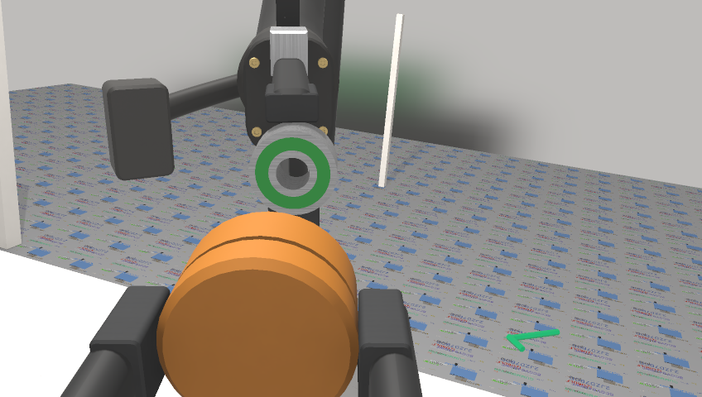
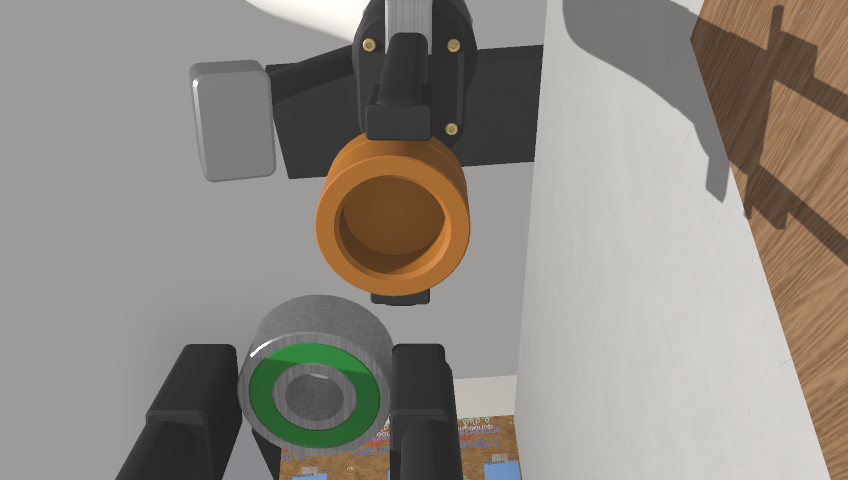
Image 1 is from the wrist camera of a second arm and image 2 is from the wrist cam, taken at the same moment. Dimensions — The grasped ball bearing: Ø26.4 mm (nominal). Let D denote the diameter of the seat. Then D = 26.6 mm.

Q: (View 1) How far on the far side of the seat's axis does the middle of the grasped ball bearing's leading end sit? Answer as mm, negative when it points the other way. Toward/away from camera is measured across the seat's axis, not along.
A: -10

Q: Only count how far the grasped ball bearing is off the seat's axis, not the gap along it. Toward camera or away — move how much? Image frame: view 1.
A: 10 mm away from the camera.
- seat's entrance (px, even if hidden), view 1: (271, 290)
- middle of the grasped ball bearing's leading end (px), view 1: (292, 173)
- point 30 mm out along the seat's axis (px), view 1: (284, 235)
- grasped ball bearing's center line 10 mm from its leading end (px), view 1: (295, 163)
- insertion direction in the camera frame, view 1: [0.00, 0.35, -0.94]
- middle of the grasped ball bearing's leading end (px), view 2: (323, 356)
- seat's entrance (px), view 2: (392, 229)
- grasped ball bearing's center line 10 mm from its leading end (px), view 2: (316, 390)
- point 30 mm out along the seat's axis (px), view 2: (385, 292)
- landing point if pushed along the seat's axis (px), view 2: (351, 231)
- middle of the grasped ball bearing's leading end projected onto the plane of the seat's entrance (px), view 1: (273, 249)

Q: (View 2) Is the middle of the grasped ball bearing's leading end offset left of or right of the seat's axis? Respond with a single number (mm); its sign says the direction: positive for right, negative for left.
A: -10
